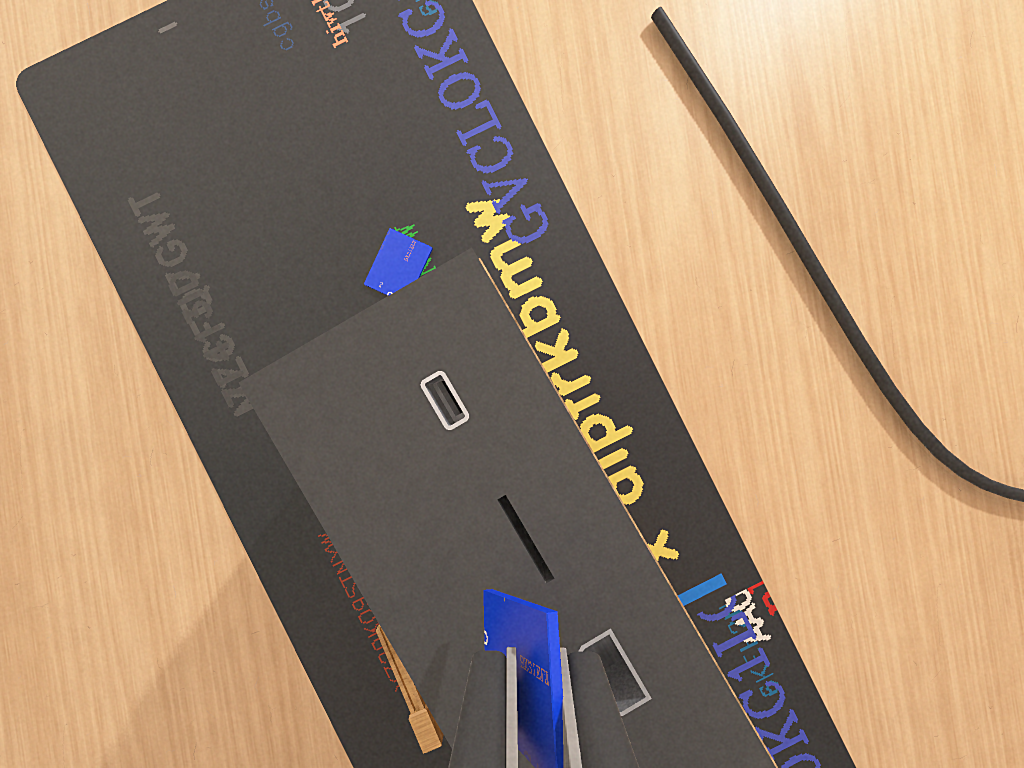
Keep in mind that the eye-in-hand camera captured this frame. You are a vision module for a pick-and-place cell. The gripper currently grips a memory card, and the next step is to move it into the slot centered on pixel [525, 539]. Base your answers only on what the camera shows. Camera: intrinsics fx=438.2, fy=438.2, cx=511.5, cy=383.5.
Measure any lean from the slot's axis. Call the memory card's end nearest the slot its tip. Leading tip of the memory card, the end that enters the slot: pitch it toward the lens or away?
Toward the lens
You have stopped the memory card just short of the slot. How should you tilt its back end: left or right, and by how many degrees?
Left, 22°
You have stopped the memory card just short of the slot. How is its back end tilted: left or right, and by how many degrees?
Right, 22°
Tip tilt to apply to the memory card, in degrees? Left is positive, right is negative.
-22°
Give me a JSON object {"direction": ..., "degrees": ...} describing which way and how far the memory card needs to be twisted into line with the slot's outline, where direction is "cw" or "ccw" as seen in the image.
{"direction": "ccw", "degrees": 31}
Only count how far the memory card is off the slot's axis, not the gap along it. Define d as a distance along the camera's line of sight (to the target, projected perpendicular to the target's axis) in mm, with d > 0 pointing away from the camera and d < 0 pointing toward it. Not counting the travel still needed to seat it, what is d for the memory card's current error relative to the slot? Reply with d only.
19.7
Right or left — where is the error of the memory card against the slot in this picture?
Left
